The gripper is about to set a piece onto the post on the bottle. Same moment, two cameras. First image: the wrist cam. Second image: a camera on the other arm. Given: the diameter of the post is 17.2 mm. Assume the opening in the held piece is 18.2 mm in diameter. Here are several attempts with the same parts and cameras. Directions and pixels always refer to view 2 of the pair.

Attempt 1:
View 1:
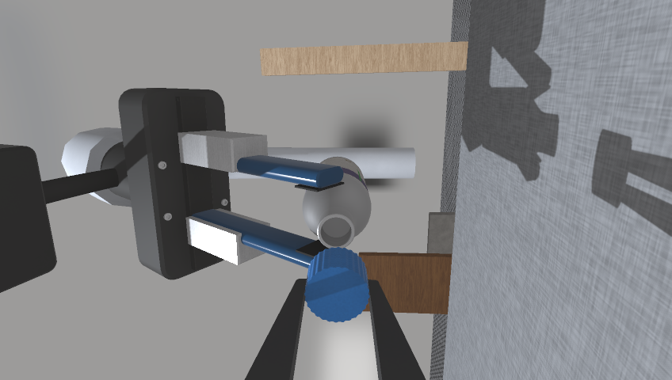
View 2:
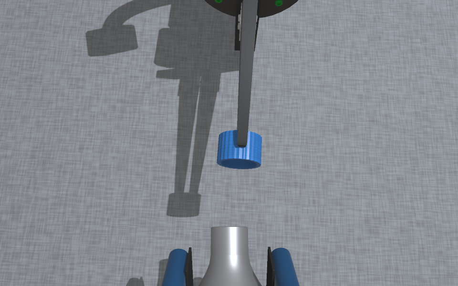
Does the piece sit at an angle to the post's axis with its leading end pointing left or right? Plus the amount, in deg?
left, 4°
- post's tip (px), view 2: (229, 227)
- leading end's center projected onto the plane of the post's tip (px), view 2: (239, 227)

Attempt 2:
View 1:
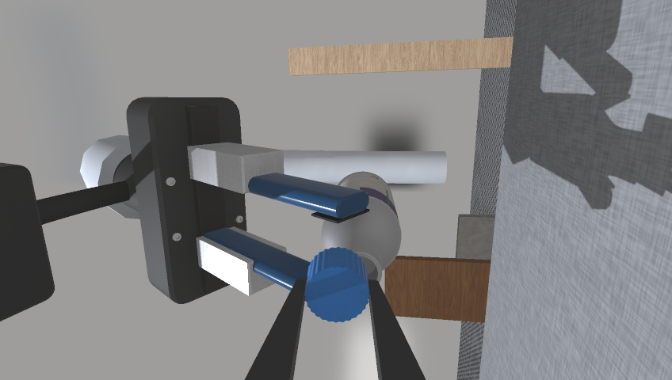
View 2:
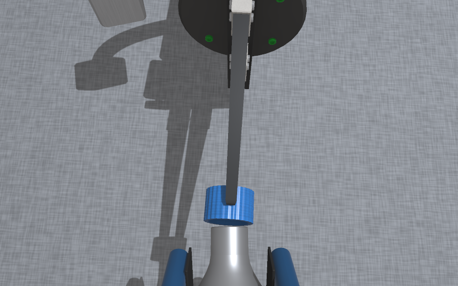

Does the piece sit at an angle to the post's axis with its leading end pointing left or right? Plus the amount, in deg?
left, 4°
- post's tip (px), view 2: (229, 227)
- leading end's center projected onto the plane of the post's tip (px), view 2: (228, 226)

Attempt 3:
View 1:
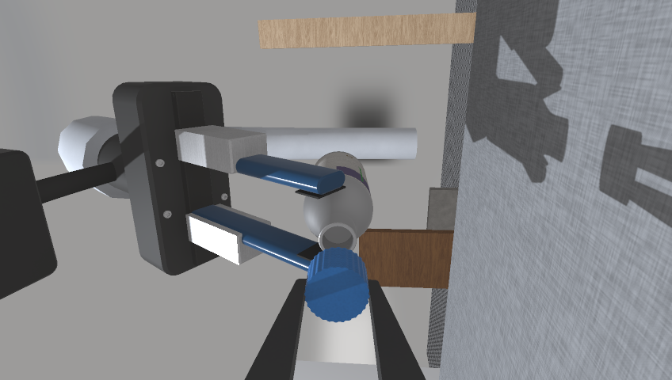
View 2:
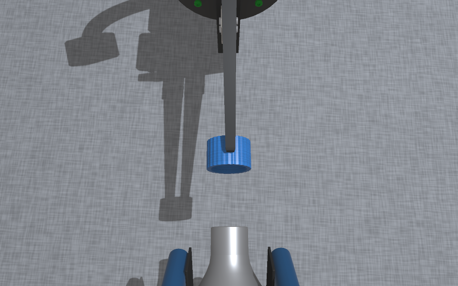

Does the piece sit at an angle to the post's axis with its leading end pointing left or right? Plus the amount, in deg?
0°
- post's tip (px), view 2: (229, 227)
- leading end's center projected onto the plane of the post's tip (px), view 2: (229, 227)

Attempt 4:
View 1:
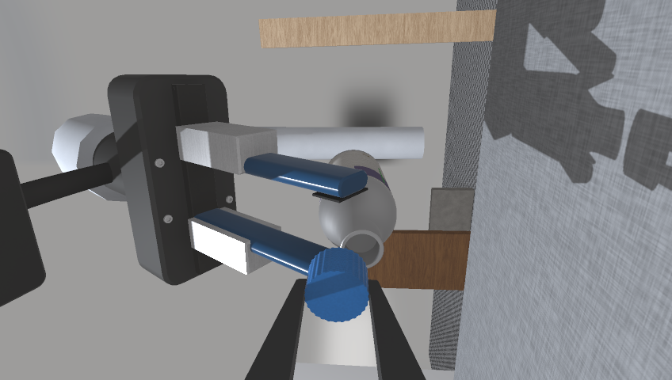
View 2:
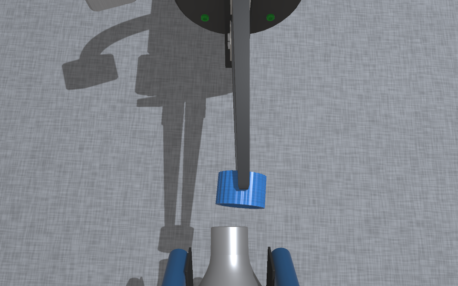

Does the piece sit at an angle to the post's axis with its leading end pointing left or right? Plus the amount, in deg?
left, 6°
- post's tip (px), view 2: (229, 227)
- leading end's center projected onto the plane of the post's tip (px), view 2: (240, 225)

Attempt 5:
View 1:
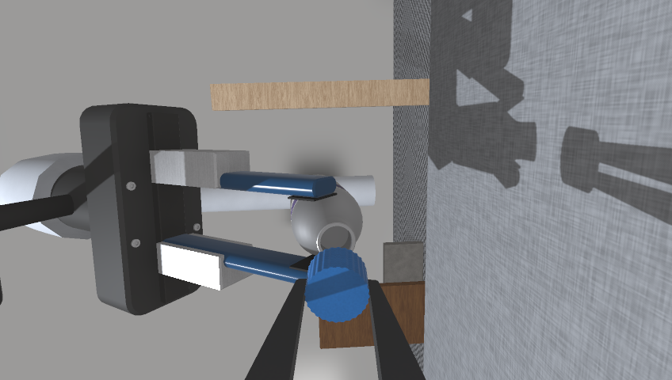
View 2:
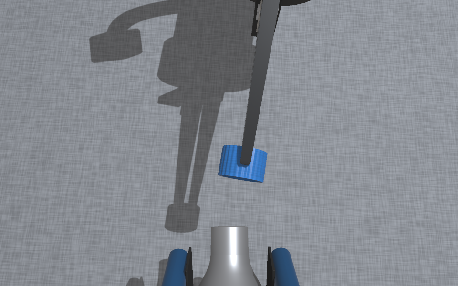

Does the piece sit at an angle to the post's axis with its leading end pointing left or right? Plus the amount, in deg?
left, 10°
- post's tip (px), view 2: (229, 227)
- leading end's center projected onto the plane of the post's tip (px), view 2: (241, 226)
